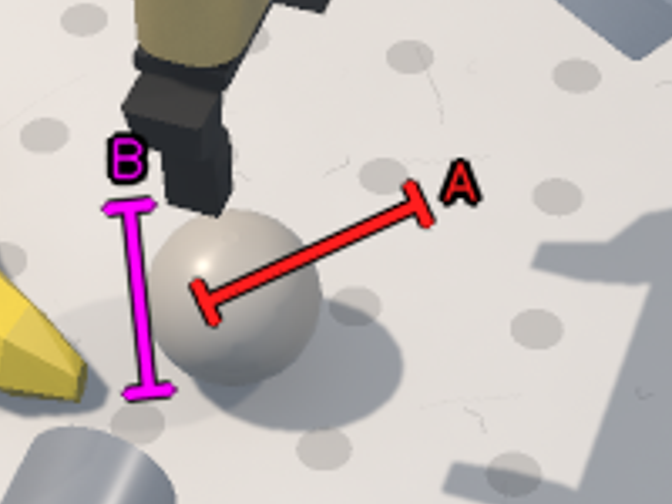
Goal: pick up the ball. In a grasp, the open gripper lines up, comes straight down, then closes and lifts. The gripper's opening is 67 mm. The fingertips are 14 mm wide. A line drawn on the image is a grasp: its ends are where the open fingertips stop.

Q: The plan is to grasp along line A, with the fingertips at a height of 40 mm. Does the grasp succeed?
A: No
